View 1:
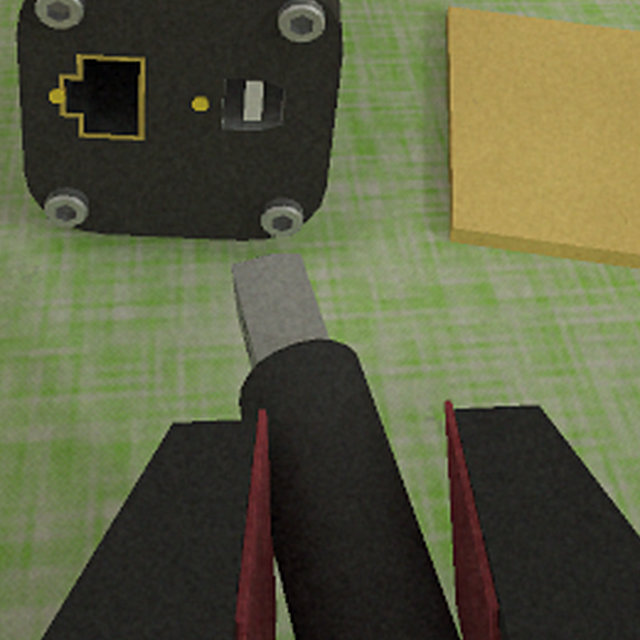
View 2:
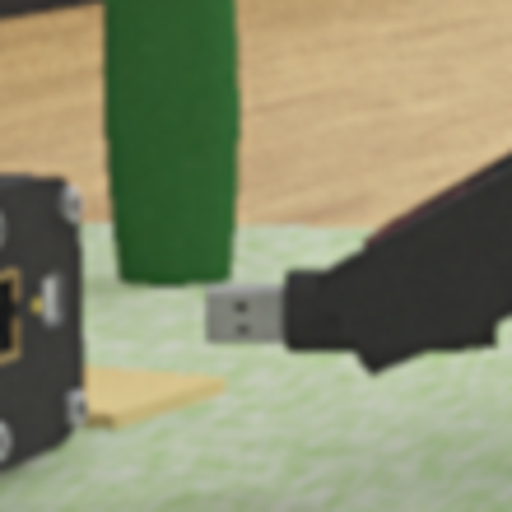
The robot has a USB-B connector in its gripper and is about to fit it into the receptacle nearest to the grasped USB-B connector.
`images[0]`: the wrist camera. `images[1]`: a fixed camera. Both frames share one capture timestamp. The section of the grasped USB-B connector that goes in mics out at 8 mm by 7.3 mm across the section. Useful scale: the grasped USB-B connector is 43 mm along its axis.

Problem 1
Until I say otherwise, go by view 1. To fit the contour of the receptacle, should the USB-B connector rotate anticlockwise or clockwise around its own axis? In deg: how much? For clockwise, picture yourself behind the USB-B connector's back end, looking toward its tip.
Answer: clockwise, 8°
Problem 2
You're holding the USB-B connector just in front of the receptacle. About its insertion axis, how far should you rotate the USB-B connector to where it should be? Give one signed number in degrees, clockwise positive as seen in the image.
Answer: +8°
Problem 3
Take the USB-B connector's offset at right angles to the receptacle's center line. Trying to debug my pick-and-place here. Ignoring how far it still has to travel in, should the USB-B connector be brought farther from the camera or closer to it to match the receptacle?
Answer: Closer
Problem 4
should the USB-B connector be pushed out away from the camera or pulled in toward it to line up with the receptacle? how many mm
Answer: pulled in toward the camera, 1 mm
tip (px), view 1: [267, 279]
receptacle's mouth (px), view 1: [253, 105]
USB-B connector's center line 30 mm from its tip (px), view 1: [360, 586]
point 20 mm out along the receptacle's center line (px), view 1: [247, 234]
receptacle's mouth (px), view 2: [55, 298]
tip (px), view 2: [207, 311]
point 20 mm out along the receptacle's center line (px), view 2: [173, 304]
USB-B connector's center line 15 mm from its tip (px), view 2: [306, 311]
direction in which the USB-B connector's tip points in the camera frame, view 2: [-0.96, 0.00, 0.27]
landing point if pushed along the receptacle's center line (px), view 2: [62, 304]
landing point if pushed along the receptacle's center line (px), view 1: [272, 114]
